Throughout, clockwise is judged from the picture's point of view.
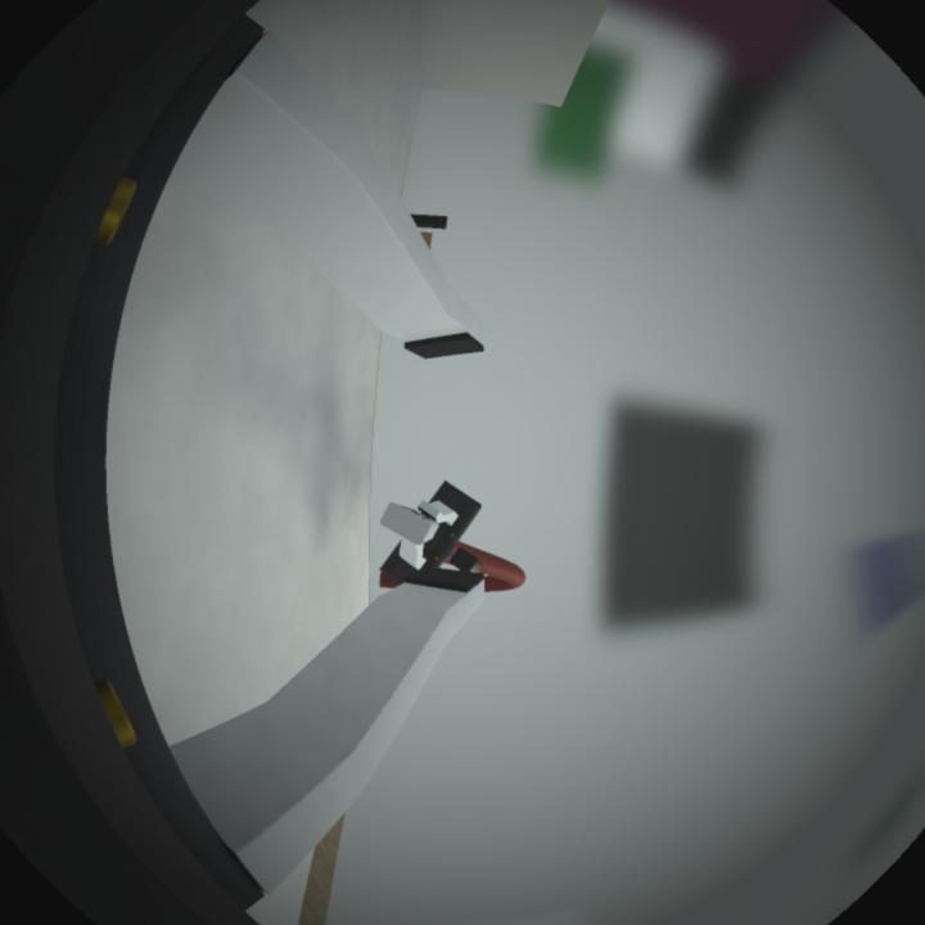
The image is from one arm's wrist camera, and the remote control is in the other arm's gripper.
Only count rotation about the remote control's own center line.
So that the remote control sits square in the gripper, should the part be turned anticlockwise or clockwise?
clockwise
